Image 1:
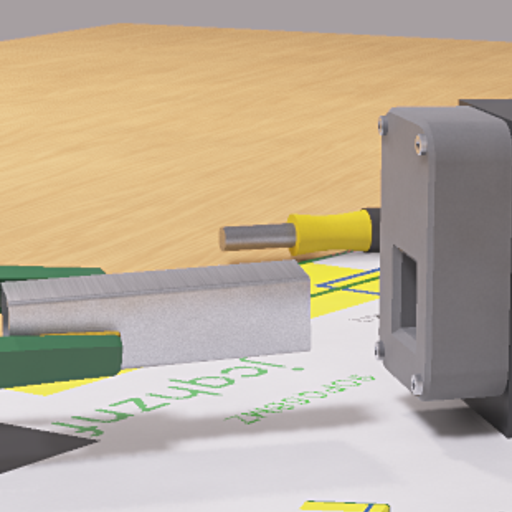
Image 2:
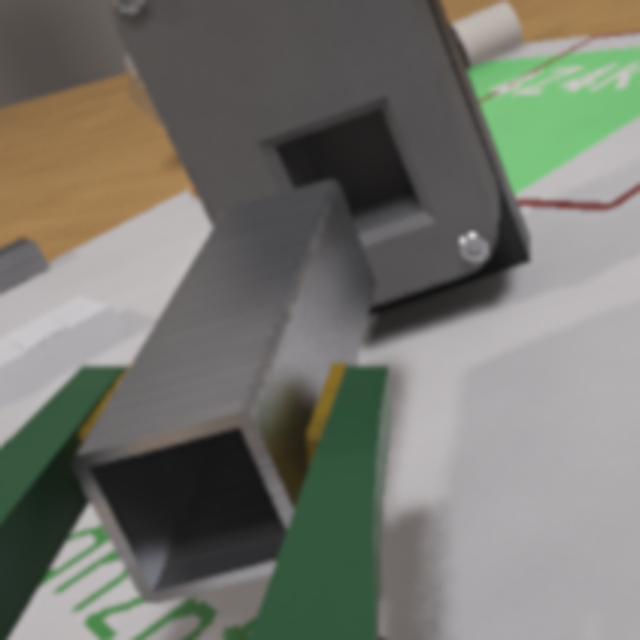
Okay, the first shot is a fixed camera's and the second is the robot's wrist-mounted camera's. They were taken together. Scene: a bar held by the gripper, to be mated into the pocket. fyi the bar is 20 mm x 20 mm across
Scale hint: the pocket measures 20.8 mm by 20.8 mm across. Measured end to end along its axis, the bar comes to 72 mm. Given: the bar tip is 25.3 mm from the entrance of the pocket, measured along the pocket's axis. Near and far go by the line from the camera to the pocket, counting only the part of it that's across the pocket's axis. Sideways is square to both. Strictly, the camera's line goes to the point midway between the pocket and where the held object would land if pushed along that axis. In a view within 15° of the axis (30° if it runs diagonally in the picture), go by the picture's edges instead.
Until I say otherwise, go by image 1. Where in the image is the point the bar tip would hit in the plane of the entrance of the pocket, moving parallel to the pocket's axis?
x=398, y=299
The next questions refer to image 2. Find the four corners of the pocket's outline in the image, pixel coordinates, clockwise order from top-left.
x=271, y=149, x=379, y=110, x=423, y=215, x=318, y=251
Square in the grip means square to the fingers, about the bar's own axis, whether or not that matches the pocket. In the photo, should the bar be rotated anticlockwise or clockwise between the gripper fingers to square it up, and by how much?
It should be rotated 16° clockwise between the fingers.
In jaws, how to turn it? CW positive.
+16°
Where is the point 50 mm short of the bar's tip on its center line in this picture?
x=236, y=407
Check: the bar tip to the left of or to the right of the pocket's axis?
Left
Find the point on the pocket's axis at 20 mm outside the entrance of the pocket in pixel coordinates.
x=332, y=219
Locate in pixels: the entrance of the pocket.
x=348, y=182
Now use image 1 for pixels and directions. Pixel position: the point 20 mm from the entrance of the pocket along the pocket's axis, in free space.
x=327, y=302
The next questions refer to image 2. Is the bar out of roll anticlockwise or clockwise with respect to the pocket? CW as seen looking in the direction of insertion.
Clockwise
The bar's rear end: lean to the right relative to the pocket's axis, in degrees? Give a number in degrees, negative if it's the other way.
1
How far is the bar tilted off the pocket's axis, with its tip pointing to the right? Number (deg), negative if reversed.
-1
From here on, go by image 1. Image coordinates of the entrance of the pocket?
x=404, y=298
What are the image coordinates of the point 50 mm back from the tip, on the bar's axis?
x=99, y=322
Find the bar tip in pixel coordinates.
x=302, y=304
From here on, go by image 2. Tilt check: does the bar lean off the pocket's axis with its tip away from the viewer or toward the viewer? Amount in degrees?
Toward, 1°
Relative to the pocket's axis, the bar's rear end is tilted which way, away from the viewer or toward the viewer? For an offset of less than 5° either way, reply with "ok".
ok
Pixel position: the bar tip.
x=299, y=250
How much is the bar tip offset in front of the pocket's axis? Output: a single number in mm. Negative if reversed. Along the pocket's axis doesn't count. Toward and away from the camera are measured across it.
-5.1
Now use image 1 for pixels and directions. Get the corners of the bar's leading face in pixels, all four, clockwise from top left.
x=293, y=258, x=310, y=277, x=311, y=352, x=293, y=331
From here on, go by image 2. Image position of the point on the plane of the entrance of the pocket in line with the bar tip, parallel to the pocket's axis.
x=323, y=200
